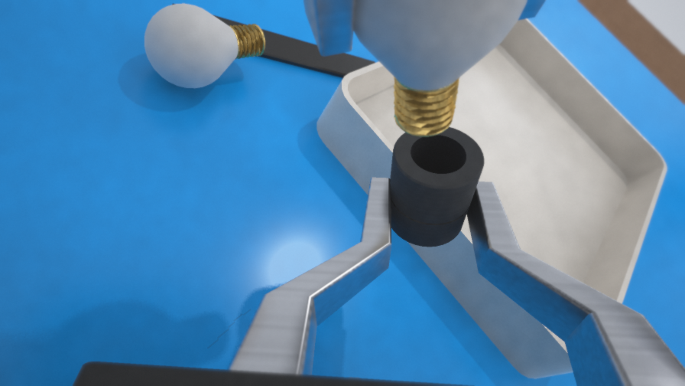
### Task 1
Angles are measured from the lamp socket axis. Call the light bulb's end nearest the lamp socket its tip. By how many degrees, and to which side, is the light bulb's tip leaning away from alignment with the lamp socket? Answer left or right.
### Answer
4 degrees, right
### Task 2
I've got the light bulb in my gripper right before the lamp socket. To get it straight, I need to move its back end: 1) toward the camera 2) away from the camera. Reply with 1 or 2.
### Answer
2
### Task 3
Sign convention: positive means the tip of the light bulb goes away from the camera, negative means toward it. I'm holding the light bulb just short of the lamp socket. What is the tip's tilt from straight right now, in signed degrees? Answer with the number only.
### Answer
5
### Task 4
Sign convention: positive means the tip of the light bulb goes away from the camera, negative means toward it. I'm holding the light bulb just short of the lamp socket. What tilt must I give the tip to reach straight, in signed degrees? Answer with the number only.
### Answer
-5
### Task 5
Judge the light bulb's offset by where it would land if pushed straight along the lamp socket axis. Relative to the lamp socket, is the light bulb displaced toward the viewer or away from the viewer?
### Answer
Toward the viewer
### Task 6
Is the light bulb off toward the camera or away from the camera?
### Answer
toward the camera
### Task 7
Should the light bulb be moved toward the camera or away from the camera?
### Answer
away from the camera
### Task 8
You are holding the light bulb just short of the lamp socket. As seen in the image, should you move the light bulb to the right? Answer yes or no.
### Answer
Yes
